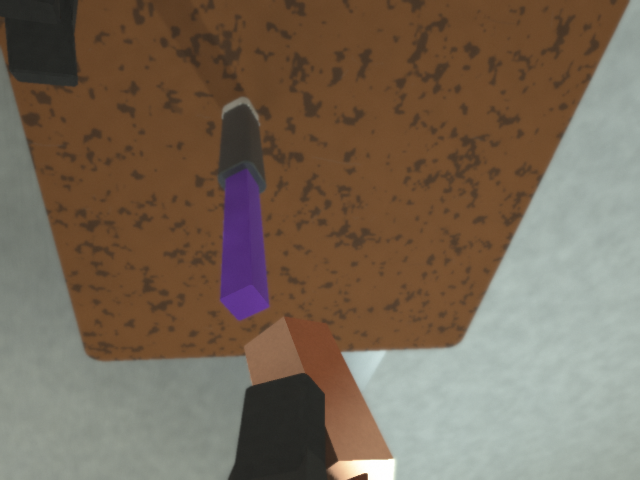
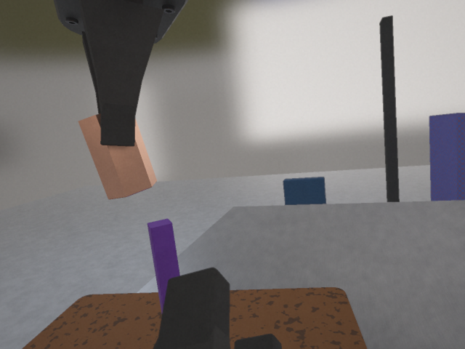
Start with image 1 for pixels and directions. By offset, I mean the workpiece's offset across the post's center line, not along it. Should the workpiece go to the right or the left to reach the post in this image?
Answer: The left
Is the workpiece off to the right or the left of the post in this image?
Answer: The right
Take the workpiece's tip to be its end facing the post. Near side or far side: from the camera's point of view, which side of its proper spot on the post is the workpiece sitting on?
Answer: Far side
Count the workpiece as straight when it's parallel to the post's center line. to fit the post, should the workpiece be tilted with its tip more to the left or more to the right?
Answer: right
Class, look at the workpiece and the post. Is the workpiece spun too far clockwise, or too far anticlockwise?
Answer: clockwise
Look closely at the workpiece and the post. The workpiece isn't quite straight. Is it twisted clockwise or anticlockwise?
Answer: clockwise
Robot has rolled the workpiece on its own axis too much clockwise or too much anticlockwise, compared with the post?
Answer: clockwise
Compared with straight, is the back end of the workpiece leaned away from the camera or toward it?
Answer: Toward the camera
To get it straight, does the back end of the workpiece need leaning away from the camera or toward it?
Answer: Away from the camera
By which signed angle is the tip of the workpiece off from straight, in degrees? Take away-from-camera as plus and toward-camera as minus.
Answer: +4°
